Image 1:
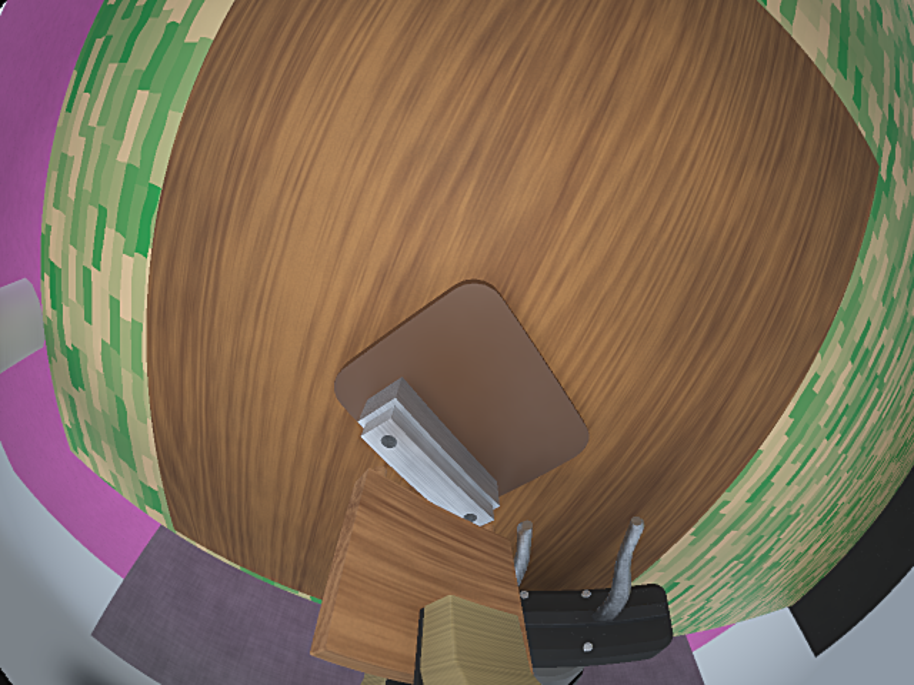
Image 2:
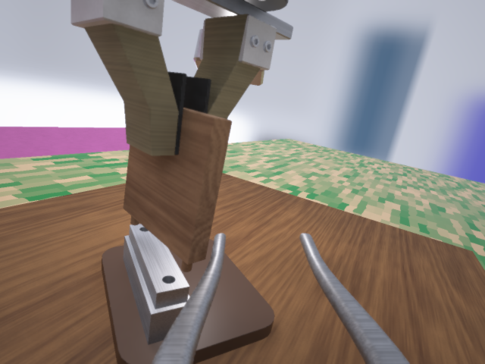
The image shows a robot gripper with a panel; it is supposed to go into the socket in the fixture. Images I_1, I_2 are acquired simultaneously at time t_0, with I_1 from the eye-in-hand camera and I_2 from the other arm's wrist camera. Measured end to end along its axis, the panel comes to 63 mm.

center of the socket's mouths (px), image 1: (432, 484)
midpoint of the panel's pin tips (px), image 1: (437, 501)
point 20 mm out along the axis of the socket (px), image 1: (428, 528)
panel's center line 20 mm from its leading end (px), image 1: (436, 547)
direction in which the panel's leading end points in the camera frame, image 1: [-0.04, -0.34, 0.94]
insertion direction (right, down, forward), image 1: [-0.01, -0.36, 0.93]
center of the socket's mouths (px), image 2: (155, 250)
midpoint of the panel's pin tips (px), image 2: (157, 244)
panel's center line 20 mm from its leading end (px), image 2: (163, 204)
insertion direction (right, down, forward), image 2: [-0.17, 0.95, 0.27]
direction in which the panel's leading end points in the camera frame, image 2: [-0.20, 0.95, 0.25]
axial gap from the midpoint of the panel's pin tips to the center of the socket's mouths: 5.5 mm
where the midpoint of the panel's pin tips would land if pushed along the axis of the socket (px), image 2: (156, 254)
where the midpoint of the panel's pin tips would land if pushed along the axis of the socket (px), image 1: (438, 490)

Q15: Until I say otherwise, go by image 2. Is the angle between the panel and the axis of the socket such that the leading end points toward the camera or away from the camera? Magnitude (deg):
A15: toward, 1°

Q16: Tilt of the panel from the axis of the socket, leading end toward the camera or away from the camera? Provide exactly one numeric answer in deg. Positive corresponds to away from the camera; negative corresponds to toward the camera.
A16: -1

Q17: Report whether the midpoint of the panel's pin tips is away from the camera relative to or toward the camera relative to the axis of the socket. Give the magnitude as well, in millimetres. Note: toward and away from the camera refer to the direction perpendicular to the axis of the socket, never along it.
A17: toward, 3.4 mm

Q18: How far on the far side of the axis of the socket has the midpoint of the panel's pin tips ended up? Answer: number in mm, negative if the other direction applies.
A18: -3.4

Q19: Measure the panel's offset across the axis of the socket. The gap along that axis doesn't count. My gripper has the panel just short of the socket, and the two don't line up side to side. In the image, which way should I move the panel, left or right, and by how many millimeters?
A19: Left, 0.8 mm

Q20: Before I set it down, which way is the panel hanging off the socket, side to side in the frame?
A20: Right

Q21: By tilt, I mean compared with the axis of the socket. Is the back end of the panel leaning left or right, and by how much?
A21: Right, 2°

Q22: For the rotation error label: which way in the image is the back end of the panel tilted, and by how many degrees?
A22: Right, 2°

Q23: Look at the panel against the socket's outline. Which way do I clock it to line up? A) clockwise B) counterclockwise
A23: A
